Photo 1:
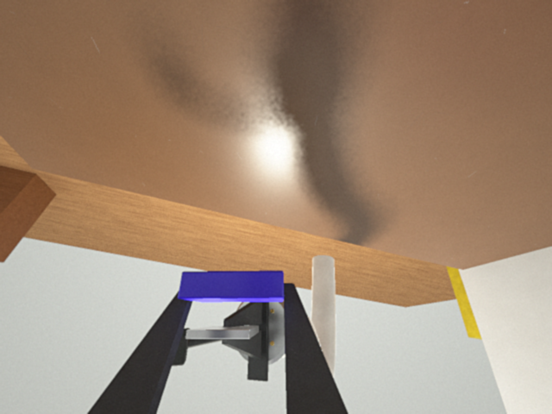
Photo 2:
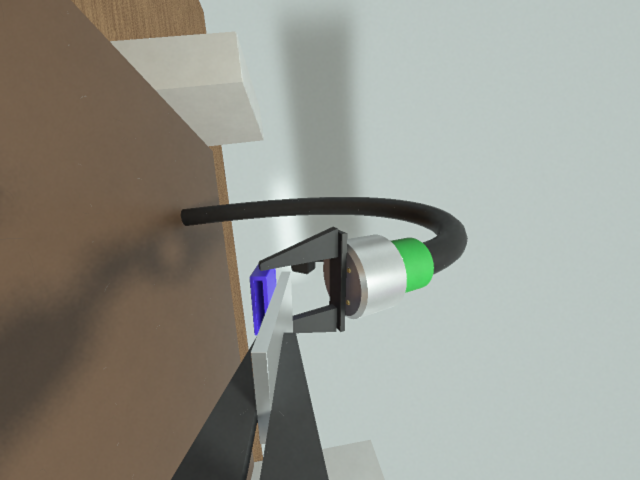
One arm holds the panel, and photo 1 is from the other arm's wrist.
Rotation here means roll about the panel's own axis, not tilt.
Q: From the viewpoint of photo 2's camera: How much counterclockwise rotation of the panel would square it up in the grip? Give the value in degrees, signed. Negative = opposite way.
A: 0
